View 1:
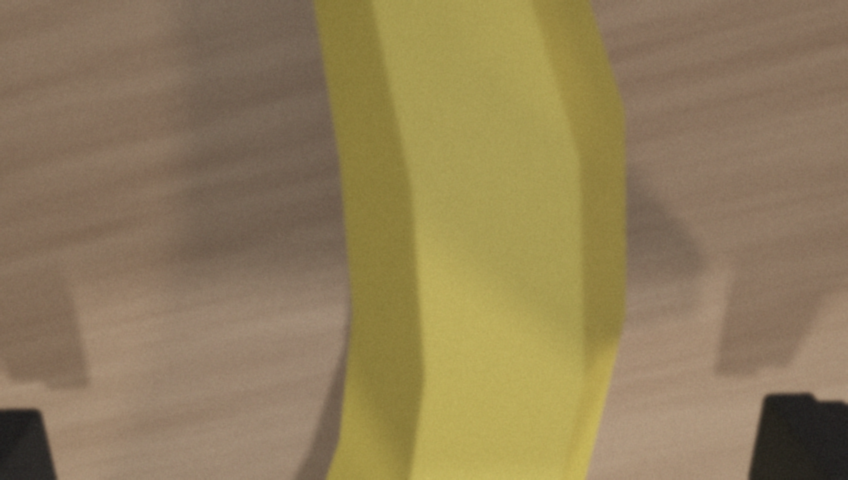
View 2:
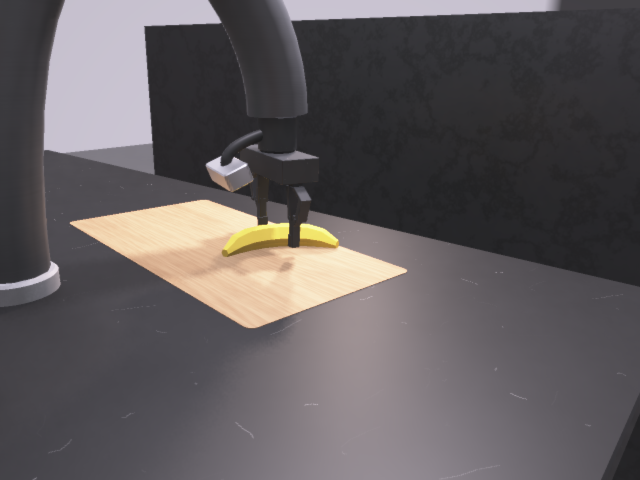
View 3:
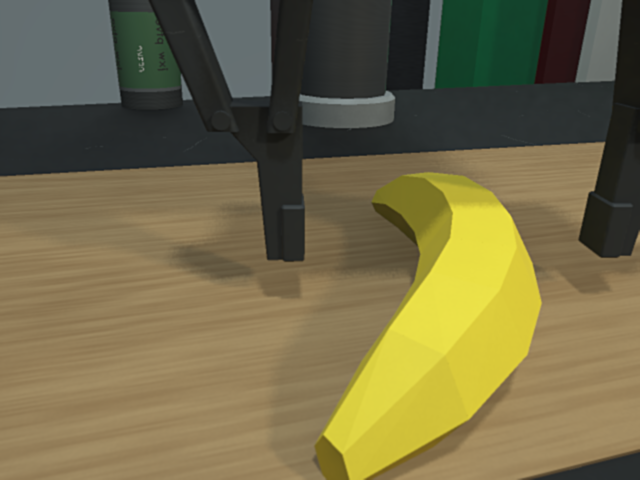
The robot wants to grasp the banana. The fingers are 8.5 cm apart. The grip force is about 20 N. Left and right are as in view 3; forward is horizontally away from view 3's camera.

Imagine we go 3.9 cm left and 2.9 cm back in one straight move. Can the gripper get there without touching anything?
No.
